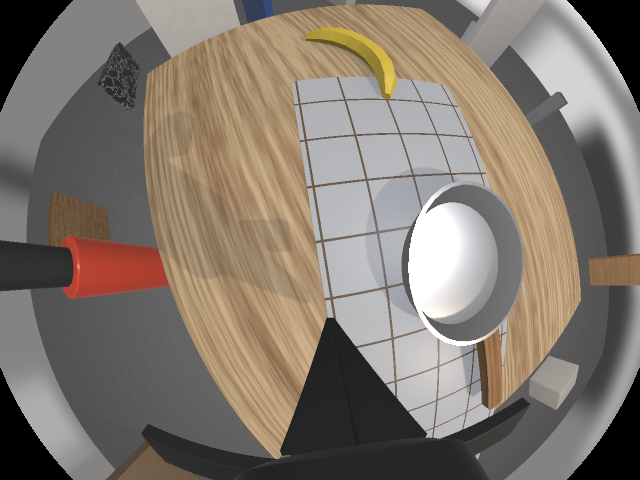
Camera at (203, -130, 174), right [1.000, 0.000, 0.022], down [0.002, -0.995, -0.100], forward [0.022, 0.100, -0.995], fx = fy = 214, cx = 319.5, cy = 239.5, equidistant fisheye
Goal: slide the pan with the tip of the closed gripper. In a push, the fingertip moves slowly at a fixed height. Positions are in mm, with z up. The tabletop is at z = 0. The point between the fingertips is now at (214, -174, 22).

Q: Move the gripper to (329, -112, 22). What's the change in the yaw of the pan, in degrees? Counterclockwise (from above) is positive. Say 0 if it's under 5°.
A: -29
